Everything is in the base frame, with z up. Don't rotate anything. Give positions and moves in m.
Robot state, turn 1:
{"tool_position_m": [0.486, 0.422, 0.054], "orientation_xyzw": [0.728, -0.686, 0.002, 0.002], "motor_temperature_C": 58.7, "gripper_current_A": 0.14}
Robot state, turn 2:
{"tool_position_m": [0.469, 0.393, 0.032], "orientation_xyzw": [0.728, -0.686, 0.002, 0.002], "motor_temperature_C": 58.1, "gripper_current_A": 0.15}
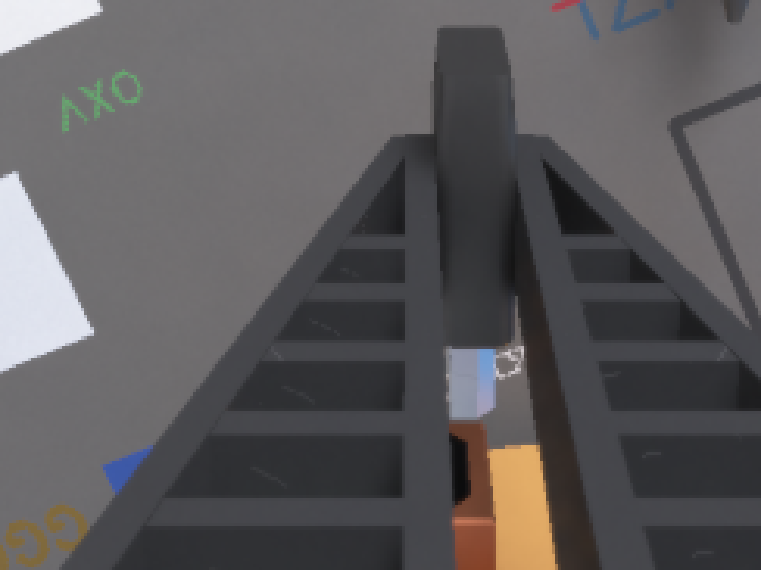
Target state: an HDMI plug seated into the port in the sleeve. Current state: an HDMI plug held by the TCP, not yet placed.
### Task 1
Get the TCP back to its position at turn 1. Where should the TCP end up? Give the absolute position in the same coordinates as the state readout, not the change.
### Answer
[0.486, 0.422, 0.054]
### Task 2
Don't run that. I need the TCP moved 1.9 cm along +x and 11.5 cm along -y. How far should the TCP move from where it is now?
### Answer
[0.019, -0.115, 0.000]
